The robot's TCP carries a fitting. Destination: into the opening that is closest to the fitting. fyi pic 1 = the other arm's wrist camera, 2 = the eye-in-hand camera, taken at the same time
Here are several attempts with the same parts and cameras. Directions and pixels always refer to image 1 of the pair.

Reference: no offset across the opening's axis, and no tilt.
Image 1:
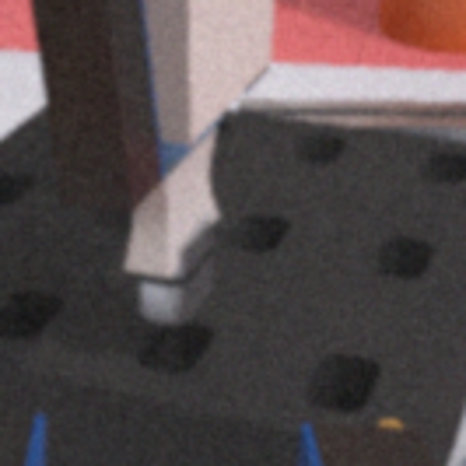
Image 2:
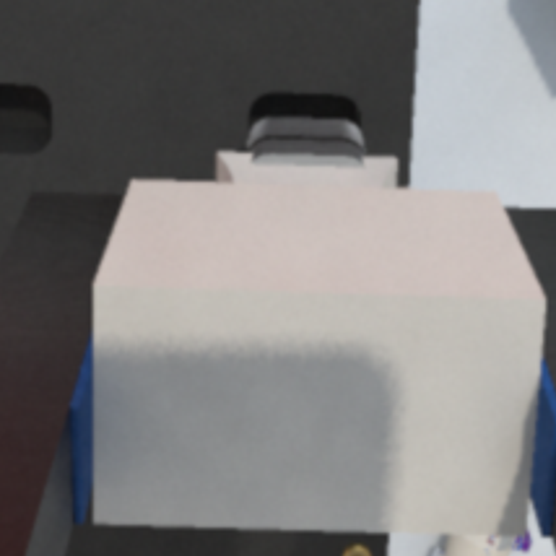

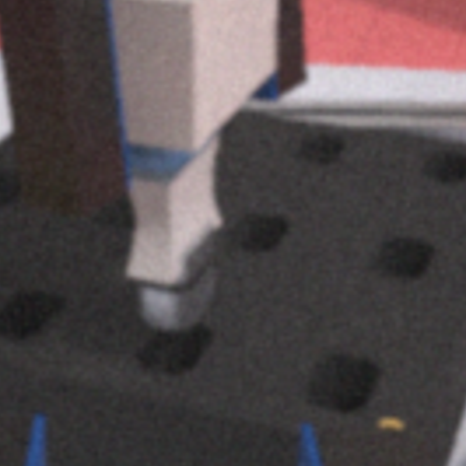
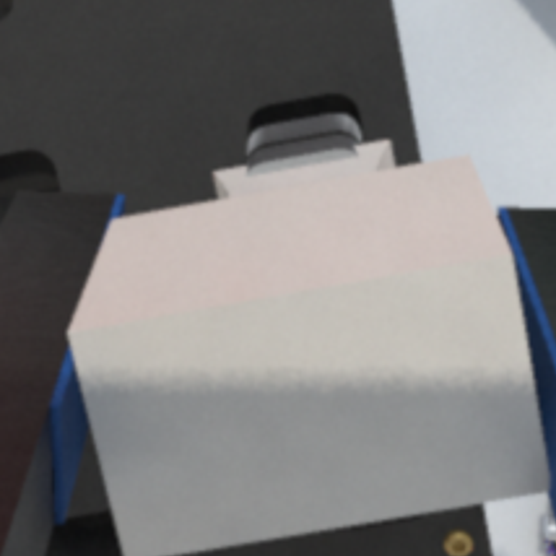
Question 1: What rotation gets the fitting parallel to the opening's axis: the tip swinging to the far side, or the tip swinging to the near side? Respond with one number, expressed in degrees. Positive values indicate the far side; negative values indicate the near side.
0
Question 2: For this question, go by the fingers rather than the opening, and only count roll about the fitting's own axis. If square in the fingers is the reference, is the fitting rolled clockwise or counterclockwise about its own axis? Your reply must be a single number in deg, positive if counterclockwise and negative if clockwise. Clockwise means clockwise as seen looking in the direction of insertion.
13
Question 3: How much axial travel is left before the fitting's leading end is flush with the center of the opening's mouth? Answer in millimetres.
9 mm

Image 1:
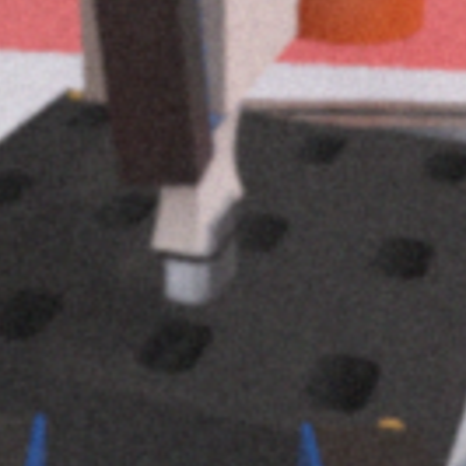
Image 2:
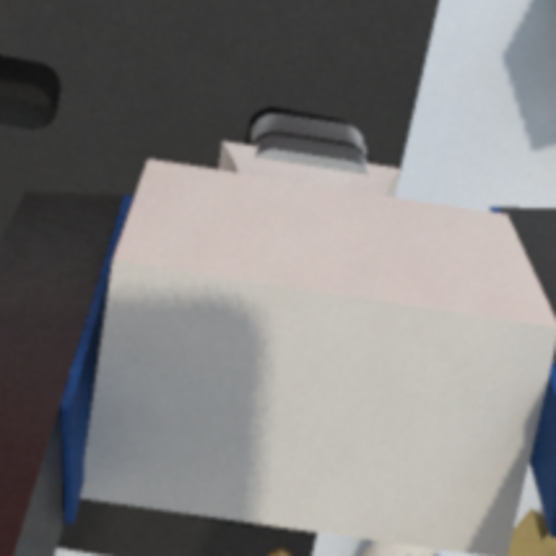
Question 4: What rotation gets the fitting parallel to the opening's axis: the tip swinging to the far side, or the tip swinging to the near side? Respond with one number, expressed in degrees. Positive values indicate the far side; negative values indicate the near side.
0
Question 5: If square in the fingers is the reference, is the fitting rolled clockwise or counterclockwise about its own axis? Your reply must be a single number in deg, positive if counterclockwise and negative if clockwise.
-7
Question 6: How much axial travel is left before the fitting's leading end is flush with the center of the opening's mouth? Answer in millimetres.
15 mm

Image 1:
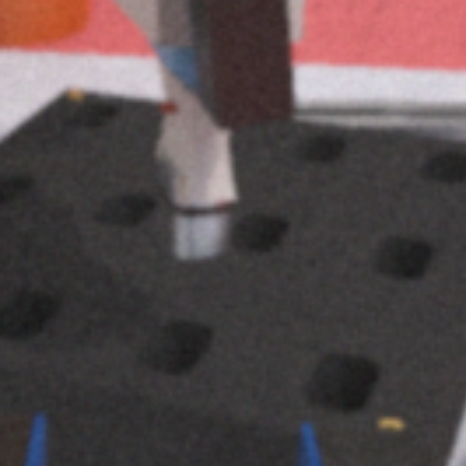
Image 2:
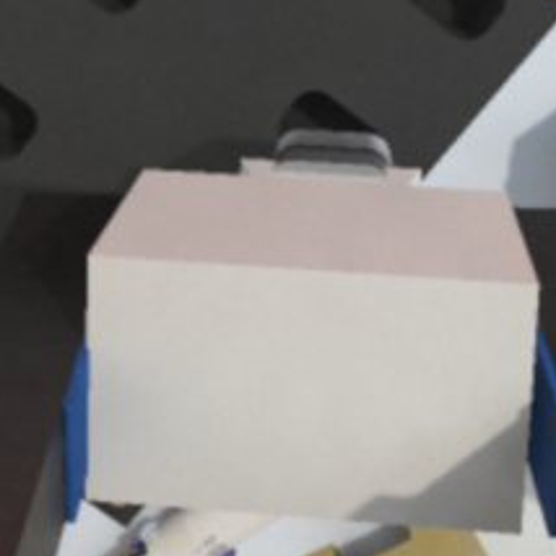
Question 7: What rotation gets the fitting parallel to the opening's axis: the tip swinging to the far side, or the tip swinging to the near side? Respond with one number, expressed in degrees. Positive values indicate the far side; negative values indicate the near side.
5
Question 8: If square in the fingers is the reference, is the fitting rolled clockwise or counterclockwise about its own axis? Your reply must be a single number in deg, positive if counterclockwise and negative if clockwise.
0
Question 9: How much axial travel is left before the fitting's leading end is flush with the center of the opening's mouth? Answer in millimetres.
22 mm
